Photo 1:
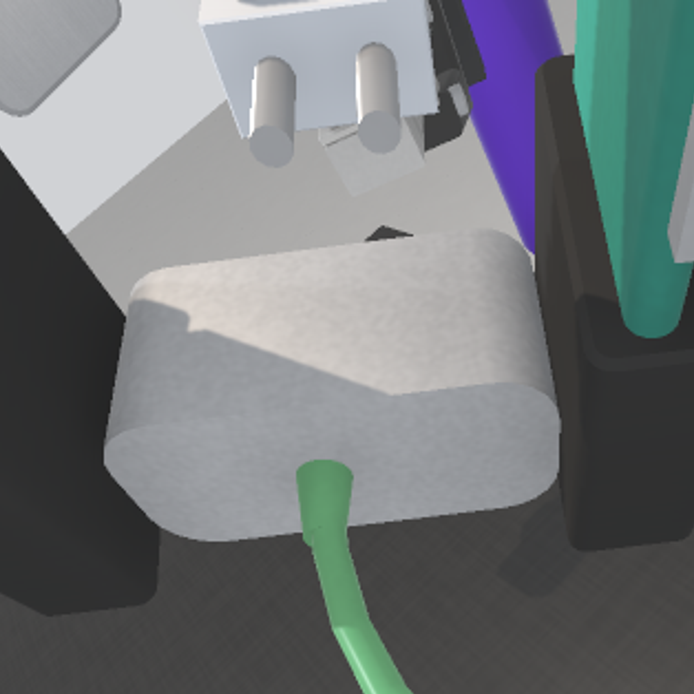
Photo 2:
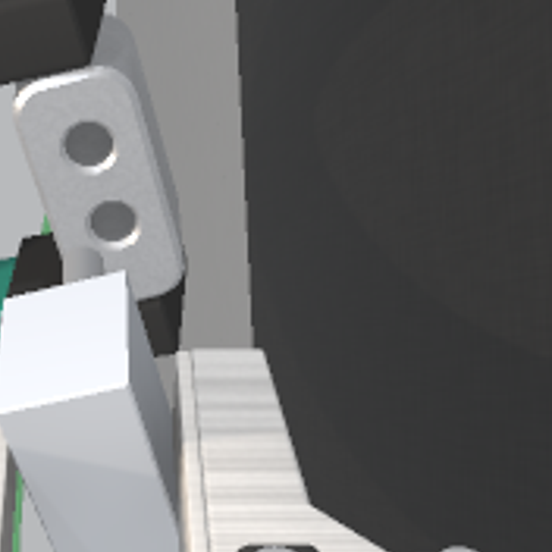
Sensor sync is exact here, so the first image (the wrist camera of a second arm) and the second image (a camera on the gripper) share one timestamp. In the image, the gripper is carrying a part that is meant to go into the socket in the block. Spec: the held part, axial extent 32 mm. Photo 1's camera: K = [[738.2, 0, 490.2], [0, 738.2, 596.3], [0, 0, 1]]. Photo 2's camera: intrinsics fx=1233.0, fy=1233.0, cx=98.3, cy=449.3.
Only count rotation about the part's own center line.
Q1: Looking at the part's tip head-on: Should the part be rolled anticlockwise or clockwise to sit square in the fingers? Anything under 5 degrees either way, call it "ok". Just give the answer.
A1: Anticlockwise
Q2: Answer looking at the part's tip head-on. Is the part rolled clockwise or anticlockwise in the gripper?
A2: Clockwise
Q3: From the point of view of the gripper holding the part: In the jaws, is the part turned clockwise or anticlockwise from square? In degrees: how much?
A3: 16 degrees anticlockwise
